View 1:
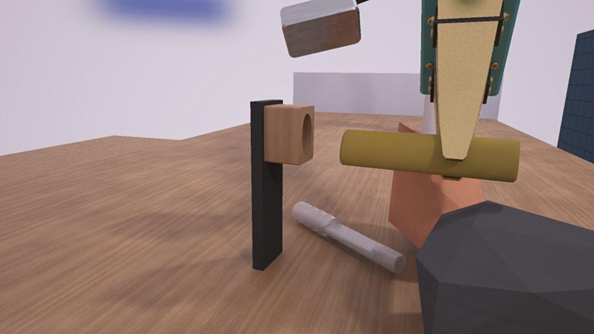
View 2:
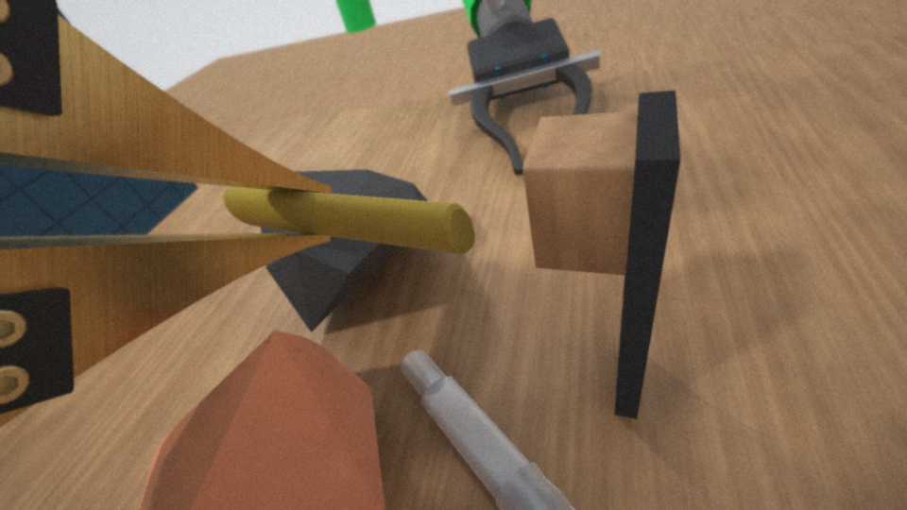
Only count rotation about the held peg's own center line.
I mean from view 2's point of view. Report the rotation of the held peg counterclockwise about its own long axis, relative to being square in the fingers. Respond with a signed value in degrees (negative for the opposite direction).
-25
